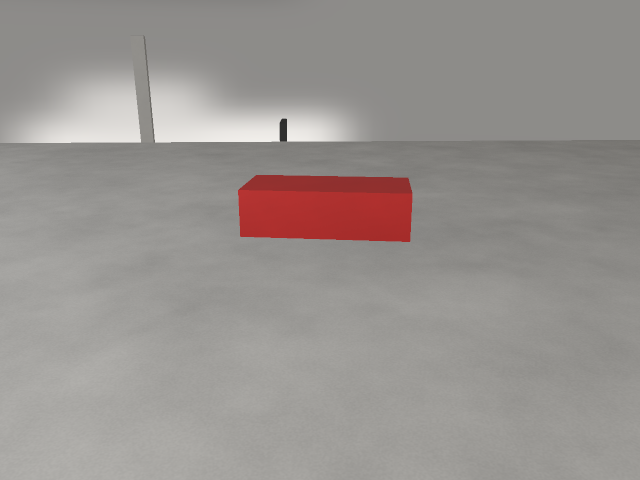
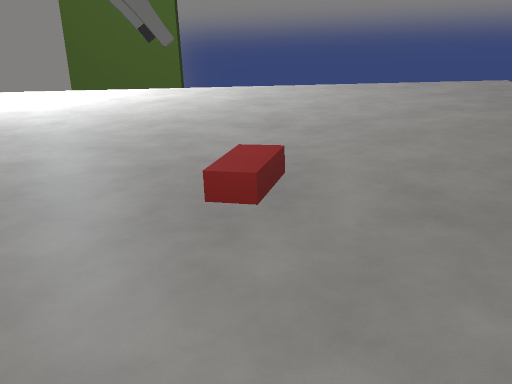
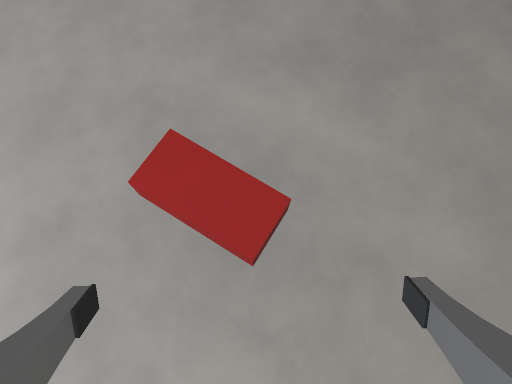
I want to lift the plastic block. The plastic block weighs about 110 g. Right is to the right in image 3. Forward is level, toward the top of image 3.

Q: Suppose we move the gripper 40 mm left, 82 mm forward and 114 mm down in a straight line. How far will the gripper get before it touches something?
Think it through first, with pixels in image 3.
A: Path of the gripper's tip: (251, 292) to (194, 177)
Height above the table: 131 mm to 17 mm
After 131 mm, a finger hits the plastic block at (270, 187).
Answer: About 131 mm
